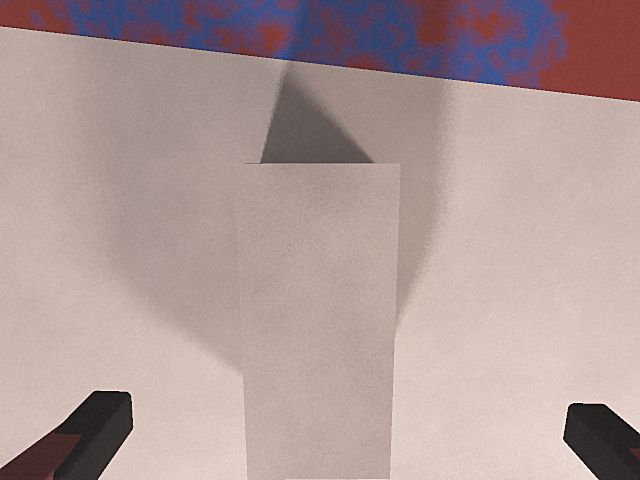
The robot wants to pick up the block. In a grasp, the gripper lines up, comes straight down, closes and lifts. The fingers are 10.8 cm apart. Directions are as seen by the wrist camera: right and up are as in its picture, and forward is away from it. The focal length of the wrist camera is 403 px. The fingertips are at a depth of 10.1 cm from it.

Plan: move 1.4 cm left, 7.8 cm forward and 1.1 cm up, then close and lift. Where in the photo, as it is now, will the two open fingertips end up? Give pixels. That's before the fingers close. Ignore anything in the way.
[183, 310] and [427, 317]

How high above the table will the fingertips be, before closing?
3.4 cm

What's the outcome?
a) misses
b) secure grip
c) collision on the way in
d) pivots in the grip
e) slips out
b

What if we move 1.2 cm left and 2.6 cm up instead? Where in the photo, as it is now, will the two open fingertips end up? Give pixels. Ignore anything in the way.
[84, 306] and [516, 318]

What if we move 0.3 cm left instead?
[119, 410] and [551, 421]

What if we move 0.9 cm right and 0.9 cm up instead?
[169, 376] and [600, 387]

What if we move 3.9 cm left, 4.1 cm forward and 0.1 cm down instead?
[76, 364] and [383, 372]

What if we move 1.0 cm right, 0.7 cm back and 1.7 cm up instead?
[162, 351] and [627, 364]
